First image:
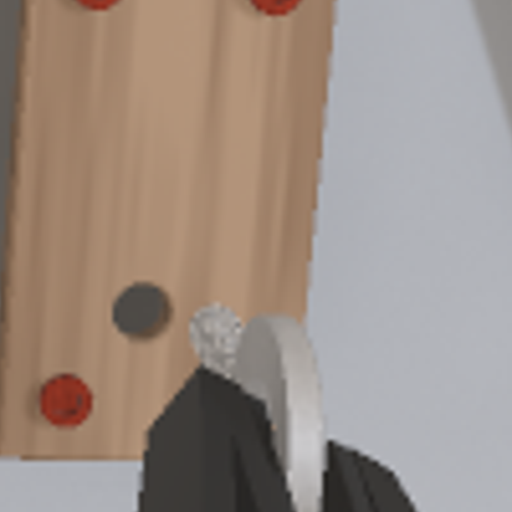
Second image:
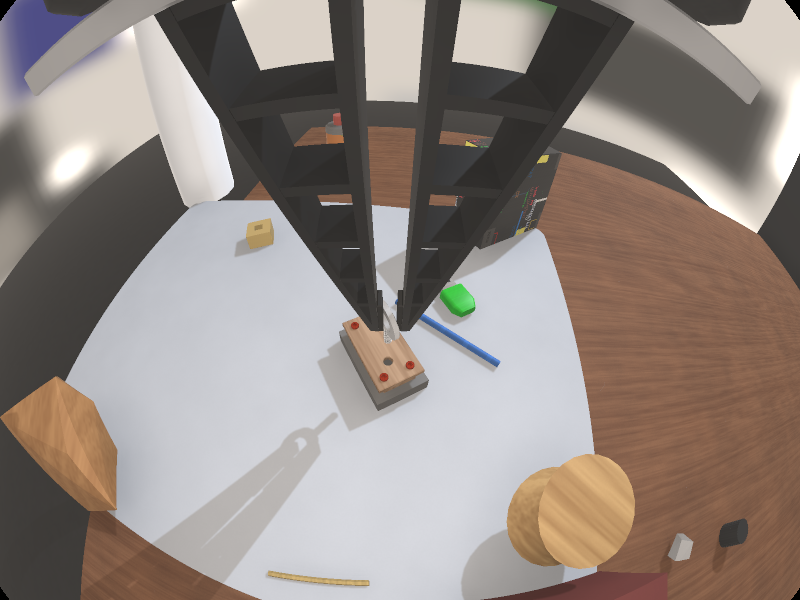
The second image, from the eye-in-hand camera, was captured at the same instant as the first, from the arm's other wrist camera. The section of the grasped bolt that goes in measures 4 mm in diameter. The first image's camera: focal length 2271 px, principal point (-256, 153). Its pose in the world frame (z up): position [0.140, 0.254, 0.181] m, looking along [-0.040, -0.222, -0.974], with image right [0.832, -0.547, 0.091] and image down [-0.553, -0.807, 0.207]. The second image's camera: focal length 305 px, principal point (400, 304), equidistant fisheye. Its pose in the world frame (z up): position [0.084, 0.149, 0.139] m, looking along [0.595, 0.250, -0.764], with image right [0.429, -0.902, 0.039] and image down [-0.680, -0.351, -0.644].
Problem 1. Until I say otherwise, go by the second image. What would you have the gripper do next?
Tilt the grasped bolt's back end 8.8° to the far side, pivoting on its tip. Shift the grasped bolt 3.4 mm to the near side. Then slide it straight in.

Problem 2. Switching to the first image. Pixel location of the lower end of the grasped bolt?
(213, 327)

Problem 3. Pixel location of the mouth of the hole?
(142, 313)

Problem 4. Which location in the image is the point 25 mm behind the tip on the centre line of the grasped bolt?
(288, 478)

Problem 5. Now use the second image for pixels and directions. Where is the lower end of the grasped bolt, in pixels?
(387, 340)

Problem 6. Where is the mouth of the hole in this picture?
(387, 361)

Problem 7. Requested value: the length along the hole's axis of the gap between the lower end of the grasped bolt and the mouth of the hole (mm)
14.4 mm

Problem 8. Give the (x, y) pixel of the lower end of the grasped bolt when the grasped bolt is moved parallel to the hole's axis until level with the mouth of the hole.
(387, 355)

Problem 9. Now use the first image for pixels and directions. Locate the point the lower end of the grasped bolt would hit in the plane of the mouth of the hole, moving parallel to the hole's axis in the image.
(162, 278)

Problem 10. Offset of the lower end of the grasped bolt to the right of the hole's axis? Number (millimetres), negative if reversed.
1.6

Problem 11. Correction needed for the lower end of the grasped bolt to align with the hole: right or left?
left
